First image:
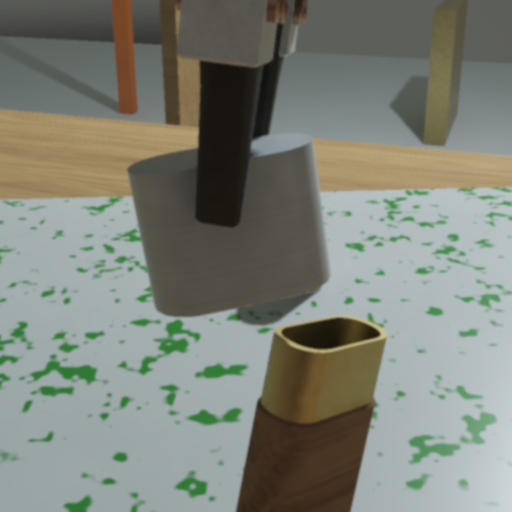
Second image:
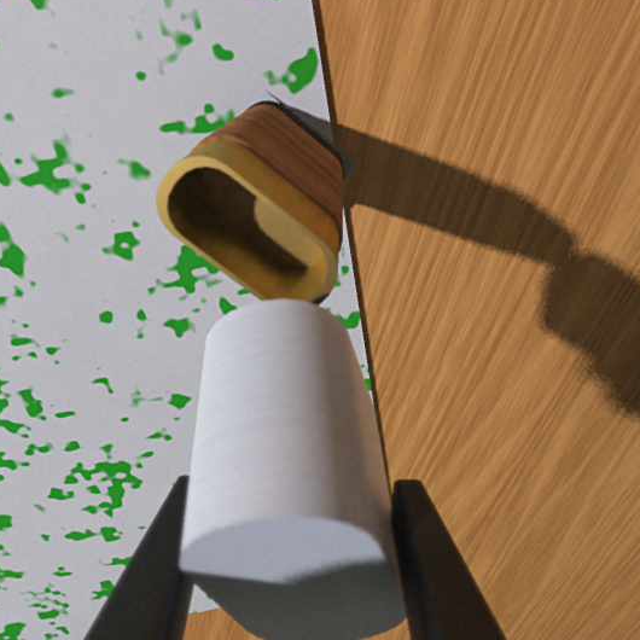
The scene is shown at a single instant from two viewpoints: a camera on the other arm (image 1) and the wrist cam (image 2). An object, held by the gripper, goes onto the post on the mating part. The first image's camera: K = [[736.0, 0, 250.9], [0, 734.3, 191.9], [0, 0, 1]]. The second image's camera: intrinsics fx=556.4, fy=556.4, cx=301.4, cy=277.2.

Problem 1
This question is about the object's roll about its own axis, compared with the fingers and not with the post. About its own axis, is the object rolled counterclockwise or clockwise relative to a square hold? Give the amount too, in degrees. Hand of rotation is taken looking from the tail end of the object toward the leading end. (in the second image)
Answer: 17° counterclockwise
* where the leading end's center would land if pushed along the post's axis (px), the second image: (300, 357)
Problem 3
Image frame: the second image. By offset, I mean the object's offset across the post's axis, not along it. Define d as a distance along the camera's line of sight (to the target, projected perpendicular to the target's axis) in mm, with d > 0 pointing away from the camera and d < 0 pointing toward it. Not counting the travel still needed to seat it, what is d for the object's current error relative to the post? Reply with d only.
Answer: 15
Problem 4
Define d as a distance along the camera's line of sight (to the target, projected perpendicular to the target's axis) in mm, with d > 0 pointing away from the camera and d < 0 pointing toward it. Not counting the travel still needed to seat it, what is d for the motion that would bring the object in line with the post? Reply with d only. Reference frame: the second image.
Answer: -15
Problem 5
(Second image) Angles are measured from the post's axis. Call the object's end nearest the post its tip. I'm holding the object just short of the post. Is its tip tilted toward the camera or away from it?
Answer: Toward the camera.
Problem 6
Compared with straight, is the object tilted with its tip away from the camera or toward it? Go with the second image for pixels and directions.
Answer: It's tilted with its tip toward the camera.
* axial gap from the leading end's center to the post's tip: 7 mm
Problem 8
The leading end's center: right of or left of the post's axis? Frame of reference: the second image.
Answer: right
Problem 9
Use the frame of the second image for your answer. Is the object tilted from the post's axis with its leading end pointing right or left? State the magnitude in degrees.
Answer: 11° left
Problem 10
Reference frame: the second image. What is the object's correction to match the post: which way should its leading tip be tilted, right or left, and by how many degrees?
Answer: Right, 11 degrees
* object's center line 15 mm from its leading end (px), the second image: (300, 493)
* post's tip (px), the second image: (248, 239)
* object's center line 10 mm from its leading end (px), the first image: (234, 236)
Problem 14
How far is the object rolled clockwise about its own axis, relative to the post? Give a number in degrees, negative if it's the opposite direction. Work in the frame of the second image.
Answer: 35
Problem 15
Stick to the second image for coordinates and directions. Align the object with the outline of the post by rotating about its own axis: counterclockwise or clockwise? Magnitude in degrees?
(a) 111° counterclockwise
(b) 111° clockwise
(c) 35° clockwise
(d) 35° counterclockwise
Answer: d
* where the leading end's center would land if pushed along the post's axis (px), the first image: (236, 325)
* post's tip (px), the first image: (332, 332)
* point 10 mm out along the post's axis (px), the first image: (342, 282)
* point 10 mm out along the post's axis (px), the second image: (234, 266)
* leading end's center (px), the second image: (296, 385)
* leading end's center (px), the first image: (243, 288)
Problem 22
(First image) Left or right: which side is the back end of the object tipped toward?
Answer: Left
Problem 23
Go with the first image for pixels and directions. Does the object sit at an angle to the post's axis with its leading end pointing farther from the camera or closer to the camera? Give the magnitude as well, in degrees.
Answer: 6° farther
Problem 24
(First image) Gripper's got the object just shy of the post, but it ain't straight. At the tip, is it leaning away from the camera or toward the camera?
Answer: Away
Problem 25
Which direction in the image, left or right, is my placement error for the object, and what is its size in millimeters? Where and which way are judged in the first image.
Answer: Left, 18 mm
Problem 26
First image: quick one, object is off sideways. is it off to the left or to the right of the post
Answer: to the left
